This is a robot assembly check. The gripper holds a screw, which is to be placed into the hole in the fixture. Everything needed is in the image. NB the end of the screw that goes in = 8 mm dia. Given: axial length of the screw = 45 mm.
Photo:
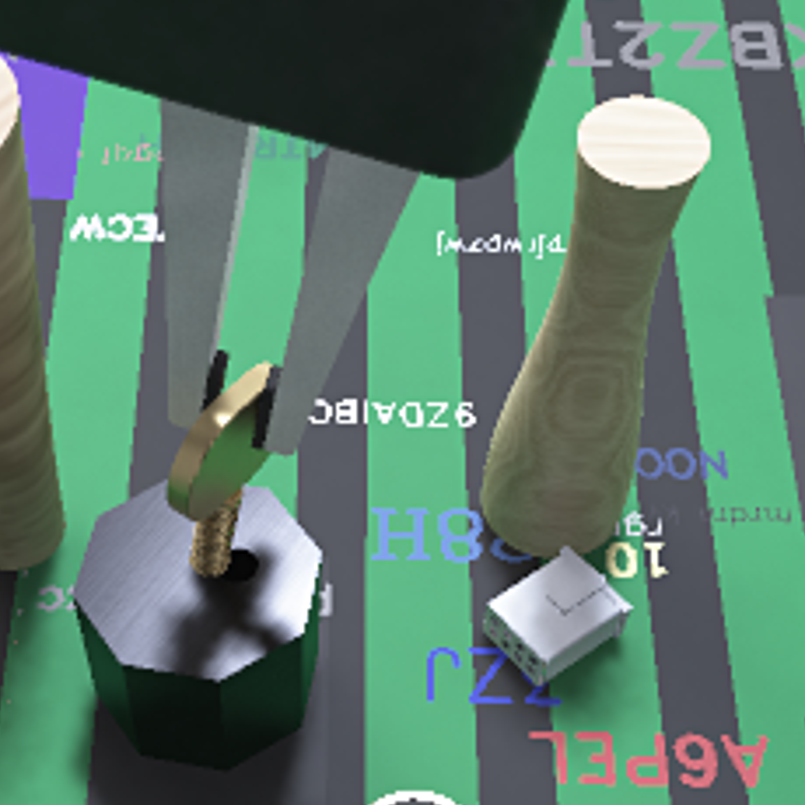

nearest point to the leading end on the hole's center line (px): (237,561)
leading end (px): (208,562)
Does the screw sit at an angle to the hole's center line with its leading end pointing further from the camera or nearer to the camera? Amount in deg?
nearer, 7°
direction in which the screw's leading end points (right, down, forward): [-0.17, 0.57, 0.80]
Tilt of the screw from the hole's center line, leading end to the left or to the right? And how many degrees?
left, 11°
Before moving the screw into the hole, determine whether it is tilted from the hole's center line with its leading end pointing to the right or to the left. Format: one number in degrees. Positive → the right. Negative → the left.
-11
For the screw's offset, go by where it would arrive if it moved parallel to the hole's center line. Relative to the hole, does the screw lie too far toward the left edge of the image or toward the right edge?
It lies too far toward the left edge.
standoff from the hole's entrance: 1.2 mm
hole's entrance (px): (237,565)
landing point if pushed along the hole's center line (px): (208,566)
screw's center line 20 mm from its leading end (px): (222,492)
